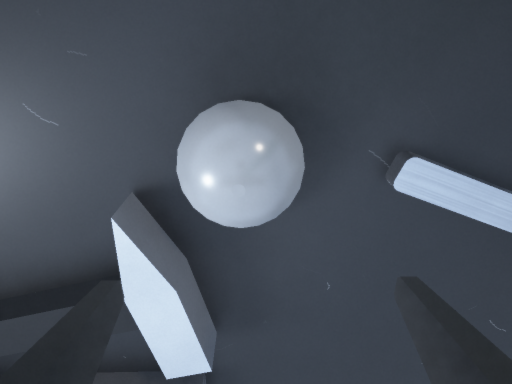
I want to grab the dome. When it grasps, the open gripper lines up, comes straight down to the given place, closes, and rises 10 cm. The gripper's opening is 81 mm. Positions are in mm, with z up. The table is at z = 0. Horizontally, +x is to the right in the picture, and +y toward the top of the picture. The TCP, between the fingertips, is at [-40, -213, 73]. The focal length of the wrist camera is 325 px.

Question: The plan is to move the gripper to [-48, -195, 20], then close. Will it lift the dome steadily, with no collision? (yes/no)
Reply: no

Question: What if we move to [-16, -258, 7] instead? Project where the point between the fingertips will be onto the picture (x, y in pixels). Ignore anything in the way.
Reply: [301, 268]

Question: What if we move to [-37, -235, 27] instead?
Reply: [265, 255]
